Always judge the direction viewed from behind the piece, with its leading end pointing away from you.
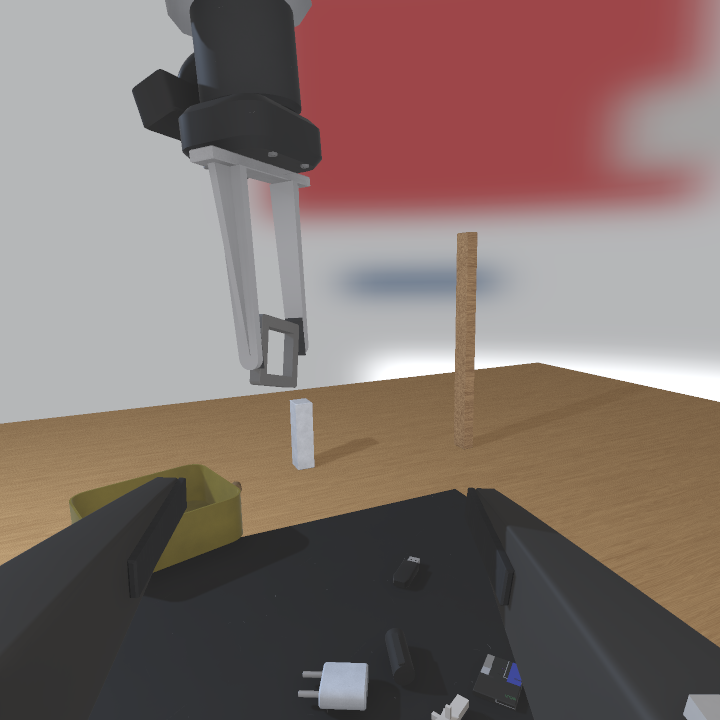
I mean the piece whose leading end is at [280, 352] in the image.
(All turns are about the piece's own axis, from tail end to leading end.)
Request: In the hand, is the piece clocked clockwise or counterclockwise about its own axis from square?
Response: counterclockwise
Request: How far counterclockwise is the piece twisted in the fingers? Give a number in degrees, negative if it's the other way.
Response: 15
